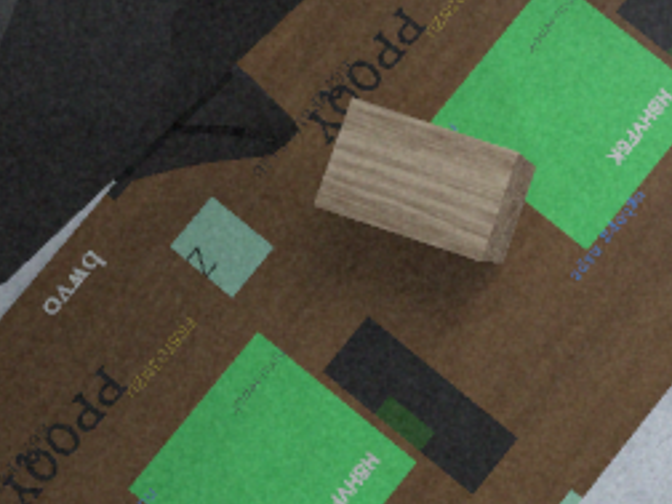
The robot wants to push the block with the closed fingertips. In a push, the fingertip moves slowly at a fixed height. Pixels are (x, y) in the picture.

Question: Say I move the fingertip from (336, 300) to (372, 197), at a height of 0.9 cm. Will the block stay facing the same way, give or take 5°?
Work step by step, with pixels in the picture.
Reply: In the picture, it goes mostly up.
The center of mass is at (432, 185). Projected to the push's height, it's at (441, 188).
The push's line passes left of the center of mass.
Pushing up, left of the center of mass, turns it clockwise.
Answer: No
